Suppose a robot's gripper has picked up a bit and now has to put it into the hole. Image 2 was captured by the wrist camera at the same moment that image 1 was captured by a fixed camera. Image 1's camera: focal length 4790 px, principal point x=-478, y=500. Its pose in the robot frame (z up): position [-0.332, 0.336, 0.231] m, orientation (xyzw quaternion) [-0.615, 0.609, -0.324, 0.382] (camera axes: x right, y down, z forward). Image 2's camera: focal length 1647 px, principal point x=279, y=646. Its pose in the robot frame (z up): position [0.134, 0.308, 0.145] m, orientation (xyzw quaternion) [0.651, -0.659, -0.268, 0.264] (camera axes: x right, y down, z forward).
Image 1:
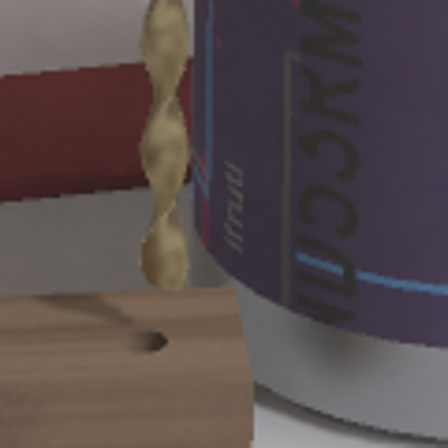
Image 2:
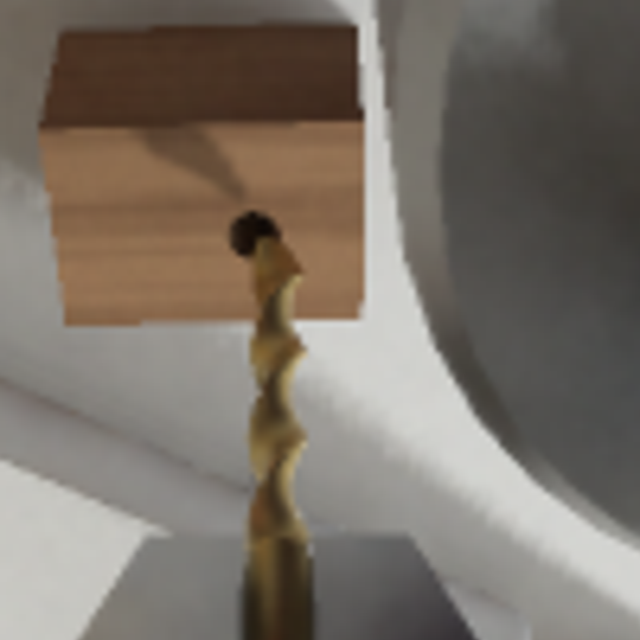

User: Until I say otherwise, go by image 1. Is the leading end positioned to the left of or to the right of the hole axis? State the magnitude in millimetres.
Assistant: 2.0 mm right
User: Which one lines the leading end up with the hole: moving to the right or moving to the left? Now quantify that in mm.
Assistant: 2.0 mm left
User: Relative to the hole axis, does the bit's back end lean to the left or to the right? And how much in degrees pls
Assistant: 0°
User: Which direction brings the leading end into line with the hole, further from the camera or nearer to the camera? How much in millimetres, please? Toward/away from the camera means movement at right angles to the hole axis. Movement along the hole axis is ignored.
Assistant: 1.4 mm nearer
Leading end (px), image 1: x=164, y=283
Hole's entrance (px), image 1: x=142, y=341
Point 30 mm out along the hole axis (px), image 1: x=141, y=45
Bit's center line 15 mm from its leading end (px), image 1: x=164, y=136
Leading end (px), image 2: x=278, y=255
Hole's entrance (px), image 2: x=254, y=236
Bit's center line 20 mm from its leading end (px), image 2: x=278, y=397
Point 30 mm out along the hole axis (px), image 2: x=249, y=450
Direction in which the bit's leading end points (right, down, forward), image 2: [0.00, -0.70, 0.72]
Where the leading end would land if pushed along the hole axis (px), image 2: x=278, y=222
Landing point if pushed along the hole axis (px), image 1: x=164, y=334
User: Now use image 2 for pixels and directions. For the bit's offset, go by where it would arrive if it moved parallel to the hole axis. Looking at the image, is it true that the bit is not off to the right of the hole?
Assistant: No
